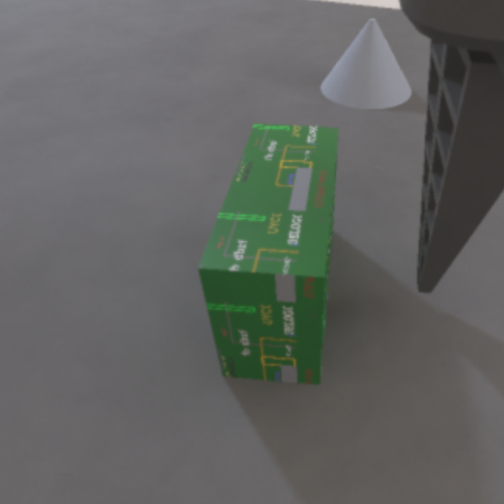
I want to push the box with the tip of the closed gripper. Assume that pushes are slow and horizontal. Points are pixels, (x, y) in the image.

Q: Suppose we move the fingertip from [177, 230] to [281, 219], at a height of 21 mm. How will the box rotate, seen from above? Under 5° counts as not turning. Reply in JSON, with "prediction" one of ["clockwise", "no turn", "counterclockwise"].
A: {"prediction": "clockwise"}

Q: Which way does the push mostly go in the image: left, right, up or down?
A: right
